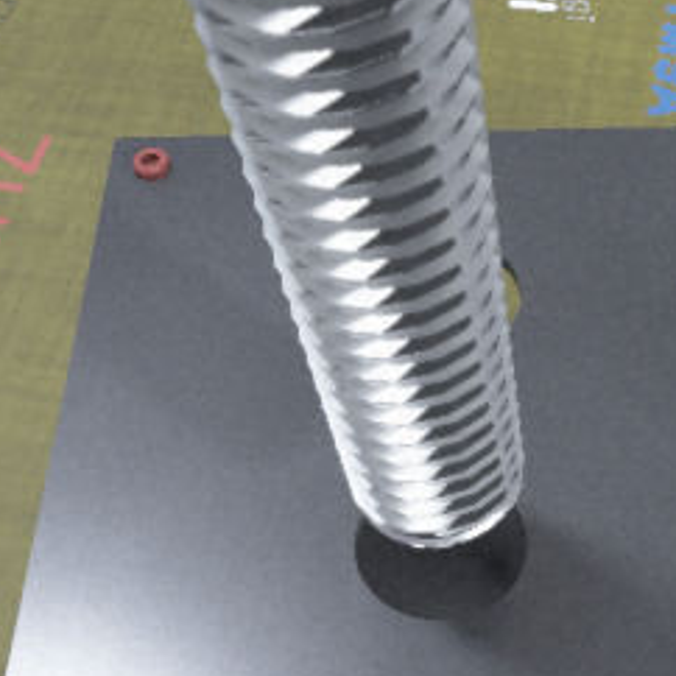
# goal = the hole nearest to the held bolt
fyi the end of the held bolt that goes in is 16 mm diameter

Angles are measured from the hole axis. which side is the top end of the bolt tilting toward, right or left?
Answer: left
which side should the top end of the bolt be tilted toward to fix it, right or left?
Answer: right
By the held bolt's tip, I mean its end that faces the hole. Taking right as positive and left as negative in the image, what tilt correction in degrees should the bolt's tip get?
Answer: -5.4°
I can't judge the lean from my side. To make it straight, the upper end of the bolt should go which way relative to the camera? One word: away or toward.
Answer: toward
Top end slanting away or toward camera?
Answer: away
